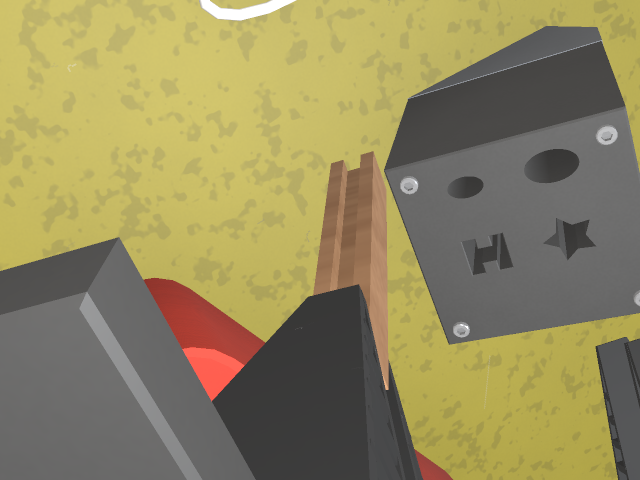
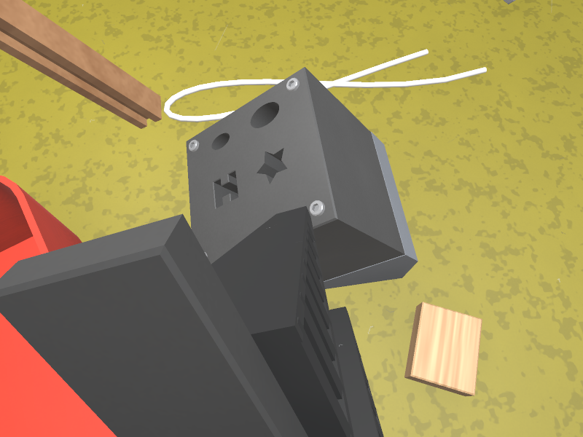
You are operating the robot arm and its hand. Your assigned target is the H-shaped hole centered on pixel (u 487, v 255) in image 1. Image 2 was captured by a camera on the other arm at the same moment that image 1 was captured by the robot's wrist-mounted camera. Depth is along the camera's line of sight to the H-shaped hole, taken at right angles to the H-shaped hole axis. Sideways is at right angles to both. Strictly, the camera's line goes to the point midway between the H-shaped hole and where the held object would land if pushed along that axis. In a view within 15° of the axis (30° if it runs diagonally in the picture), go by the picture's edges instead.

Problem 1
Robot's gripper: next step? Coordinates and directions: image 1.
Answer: Swing the held H-shaped peg's back end 8.5° left, pivoting on its leading end. Twist it 2.4° counterclockwise, as seen from its back end. Move the held H-shaped peg 36.5 mm right and 24.7 mm to the far side. Then guide it straight in.

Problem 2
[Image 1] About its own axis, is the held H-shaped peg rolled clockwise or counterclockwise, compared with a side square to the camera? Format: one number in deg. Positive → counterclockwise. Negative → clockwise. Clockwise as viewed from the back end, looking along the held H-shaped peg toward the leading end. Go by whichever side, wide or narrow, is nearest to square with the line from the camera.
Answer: 20.9

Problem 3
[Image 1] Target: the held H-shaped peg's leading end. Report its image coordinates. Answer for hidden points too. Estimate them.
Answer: [358, 175]

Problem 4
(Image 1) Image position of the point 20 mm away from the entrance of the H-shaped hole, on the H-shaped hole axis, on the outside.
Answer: [485, 296]

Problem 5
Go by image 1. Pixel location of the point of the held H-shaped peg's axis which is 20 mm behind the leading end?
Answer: [356, 215]

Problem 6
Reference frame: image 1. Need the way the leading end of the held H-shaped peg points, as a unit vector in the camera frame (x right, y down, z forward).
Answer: [0.08, -0.52, 0.85]

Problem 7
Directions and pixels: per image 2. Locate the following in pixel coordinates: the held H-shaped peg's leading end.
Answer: [151, 113]

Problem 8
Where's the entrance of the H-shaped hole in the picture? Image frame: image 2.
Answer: [225, 189]

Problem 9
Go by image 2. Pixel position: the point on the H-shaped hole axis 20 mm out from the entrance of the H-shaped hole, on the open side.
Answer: [183, 170]

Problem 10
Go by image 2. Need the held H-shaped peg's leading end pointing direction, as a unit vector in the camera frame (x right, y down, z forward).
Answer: [0.44, 0.25, 0.86]

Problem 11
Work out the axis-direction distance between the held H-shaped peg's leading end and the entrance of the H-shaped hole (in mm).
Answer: 15.5

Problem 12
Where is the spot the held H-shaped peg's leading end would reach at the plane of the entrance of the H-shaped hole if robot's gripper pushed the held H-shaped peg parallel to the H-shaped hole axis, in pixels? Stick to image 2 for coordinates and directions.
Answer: [181, 129]

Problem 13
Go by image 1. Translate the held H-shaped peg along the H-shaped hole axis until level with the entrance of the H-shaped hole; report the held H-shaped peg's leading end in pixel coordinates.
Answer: [369, 150]

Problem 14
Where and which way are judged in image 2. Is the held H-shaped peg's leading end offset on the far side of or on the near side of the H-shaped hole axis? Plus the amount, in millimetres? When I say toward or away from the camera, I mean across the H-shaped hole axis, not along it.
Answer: 41.9 mm to the far side

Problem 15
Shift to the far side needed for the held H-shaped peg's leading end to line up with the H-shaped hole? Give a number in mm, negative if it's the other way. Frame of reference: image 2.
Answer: -41.9
